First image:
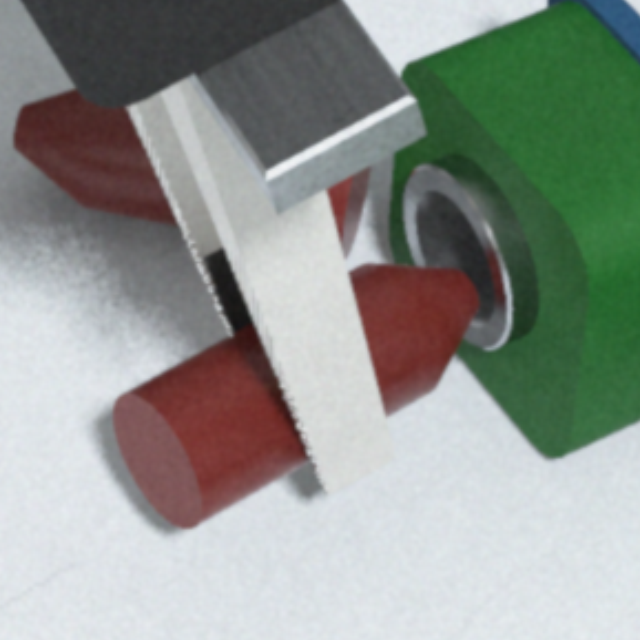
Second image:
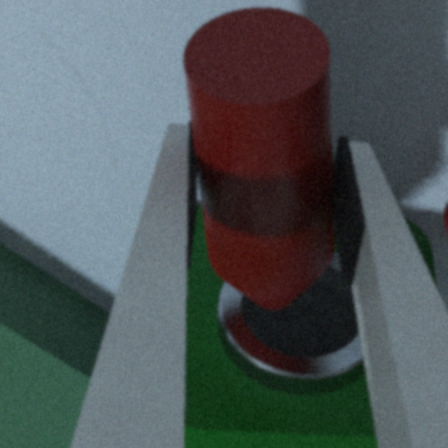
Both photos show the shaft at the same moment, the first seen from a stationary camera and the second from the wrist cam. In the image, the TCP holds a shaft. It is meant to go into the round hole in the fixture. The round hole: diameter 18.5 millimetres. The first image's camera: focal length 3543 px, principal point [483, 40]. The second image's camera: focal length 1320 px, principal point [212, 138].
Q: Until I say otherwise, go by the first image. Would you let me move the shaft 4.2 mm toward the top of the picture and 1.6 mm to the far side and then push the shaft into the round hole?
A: No. Tilt the shaft's back end 5 degrees toward the top of the picture and 4 degrees to the far side, pivoting on its tip. Then make that move, and slide it straight in.
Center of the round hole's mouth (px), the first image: [454, 258]
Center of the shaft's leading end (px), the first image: [463, 291]
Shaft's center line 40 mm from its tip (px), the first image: [206, 434]
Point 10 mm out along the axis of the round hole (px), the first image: [387, 287]
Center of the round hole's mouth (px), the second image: [303, 306]
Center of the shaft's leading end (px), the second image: [274, 292]
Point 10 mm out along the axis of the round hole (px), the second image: [308, 263]
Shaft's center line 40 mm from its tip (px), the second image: [259, 96]
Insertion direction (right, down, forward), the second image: [-0.03, 0.71, 0.71]
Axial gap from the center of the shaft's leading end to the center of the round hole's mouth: 1.4 mm
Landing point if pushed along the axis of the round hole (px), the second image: [274, 298]
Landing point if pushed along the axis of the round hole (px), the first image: [472, 287]

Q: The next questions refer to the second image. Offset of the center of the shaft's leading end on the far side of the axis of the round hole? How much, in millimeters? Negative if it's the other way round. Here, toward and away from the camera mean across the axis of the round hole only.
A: 0.8
